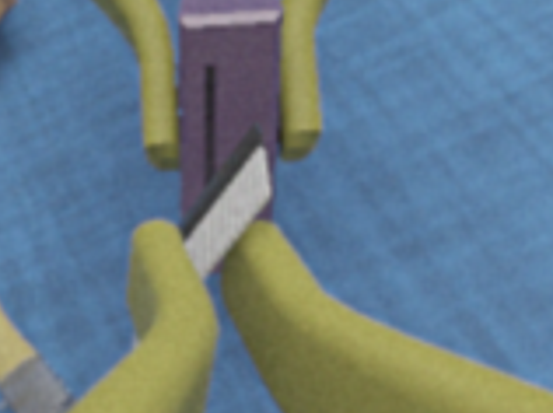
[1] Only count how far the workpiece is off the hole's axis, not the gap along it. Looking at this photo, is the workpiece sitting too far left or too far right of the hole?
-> It's sitting too far left.

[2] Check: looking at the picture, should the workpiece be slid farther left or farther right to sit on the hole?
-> Farther right

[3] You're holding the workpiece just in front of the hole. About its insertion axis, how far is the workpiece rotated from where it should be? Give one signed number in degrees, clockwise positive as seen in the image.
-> +33°

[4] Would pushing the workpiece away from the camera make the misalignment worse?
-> Yes

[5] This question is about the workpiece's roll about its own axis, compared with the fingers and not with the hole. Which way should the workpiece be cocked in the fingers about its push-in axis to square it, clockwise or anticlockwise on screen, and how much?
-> anticlockwise, 26°

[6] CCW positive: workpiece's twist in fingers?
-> -26°
